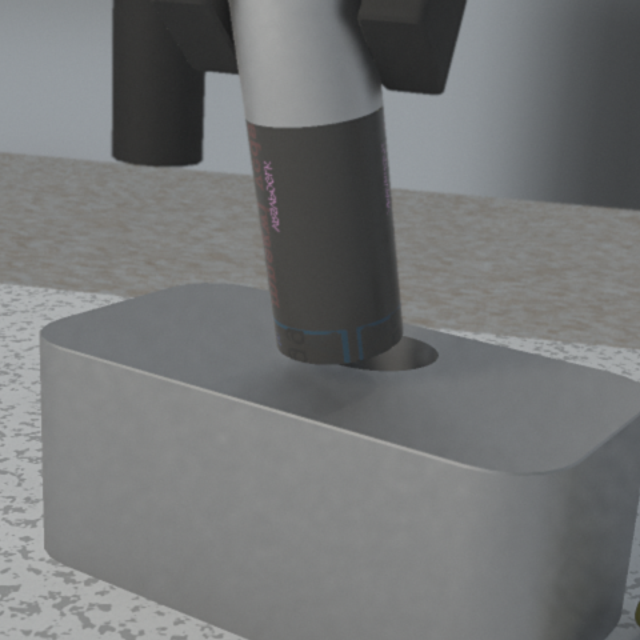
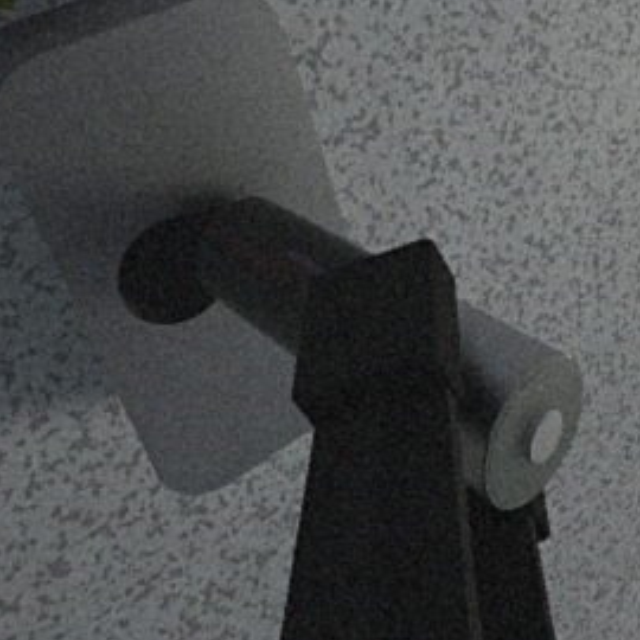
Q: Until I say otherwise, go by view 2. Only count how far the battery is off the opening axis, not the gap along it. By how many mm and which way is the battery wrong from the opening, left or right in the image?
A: 12 mm right
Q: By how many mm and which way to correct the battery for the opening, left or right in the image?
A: 12 mm left
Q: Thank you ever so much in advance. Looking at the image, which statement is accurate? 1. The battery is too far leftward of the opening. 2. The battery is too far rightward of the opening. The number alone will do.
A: 2
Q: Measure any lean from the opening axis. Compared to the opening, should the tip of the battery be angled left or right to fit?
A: Right.
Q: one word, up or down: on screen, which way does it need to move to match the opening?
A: down
